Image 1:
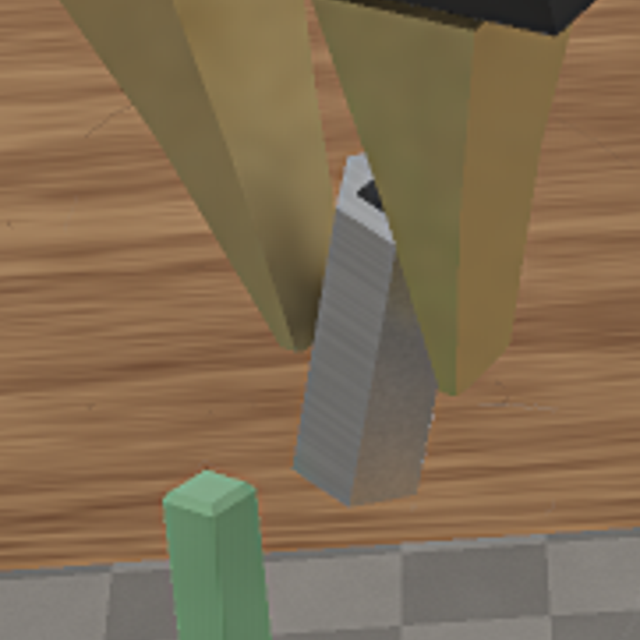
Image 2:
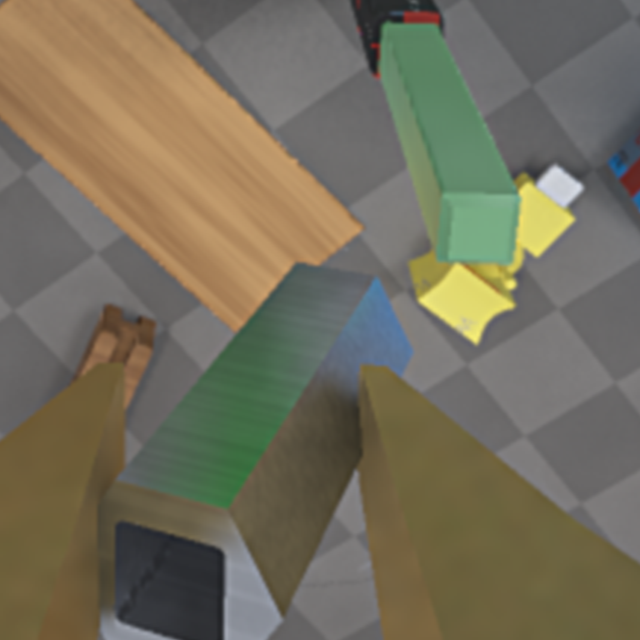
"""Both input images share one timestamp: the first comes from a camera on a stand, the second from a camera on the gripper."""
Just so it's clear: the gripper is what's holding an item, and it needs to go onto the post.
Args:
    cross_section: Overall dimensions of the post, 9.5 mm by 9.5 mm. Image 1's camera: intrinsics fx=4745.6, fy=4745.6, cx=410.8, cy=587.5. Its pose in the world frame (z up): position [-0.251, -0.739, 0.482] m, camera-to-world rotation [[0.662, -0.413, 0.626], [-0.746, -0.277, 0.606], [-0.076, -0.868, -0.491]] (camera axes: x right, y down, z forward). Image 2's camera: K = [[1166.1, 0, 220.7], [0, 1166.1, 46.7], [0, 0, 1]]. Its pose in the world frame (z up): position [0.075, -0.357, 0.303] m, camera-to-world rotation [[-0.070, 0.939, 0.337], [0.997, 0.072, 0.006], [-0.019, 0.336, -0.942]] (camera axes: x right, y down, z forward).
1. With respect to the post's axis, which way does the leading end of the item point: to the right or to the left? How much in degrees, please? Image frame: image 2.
18° right
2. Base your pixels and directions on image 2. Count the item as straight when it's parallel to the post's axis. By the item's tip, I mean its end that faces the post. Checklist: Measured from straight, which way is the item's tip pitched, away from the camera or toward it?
The tip is pitched 12° away from the camera.
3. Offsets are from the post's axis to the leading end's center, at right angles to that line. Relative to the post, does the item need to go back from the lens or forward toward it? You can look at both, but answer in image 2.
Forward toward the lens, 6.8 mm.
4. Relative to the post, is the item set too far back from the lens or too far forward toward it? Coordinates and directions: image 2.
Too far back from the lens, 6.8 mm.
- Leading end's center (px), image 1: (359, 458)
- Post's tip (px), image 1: (208, 486)
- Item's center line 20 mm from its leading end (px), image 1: (378, 353)
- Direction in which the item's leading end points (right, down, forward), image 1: [-0.13, 0.67, 0.73]
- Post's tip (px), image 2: (480, 234)
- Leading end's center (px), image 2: (333, 333)
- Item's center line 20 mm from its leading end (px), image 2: (280, 415)
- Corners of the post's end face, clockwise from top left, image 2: (450, 203), (516, 205), (509, 264), (444, 262)
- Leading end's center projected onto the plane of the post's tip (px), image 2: (331, 317)
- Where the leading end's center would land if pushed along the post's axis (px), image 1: (361, 480)
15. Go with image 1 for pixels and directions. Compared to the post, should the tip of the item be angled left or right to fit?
Right.
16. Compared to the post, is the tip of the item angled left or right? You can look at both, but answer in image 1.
Left.
